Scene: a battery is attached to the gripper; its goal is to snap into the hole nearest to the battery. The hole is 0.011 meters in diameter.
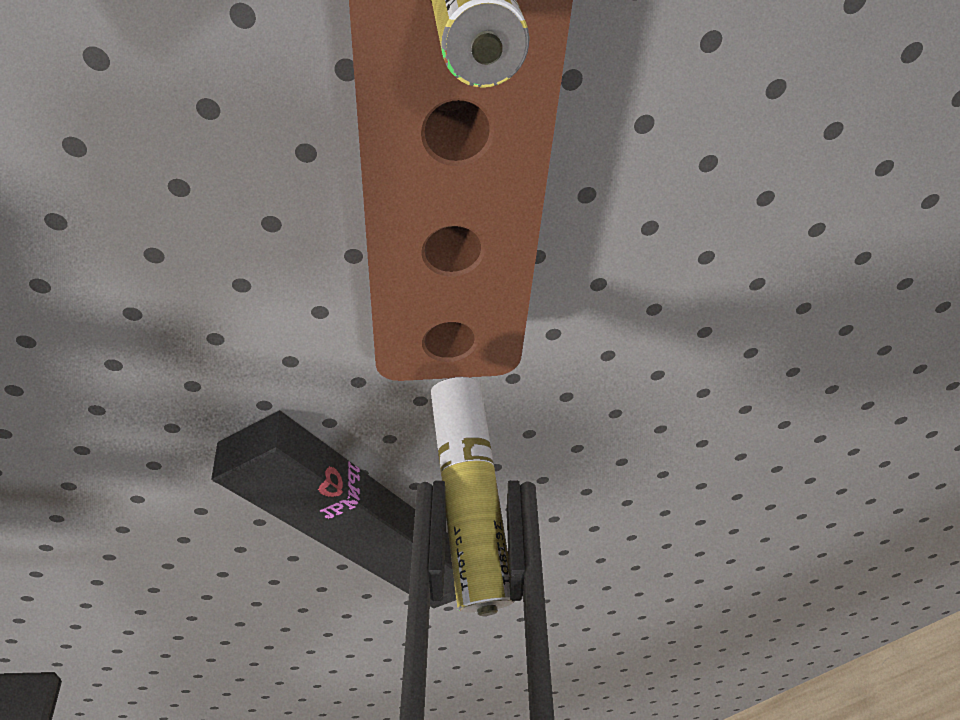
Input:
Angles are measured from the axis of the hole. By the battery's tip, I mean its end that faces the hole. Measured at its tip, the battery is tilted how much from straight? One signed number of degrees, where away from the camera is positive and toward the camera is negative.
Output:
-15°
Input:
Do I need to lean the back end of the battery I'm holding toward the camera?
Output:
Yes.
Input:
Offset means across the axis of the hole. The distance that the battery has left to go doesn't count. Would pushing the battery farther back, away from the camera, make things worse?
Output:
Yes
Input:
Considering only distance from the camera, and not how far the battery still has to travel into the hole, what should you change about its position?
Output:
Move it closer to the camera
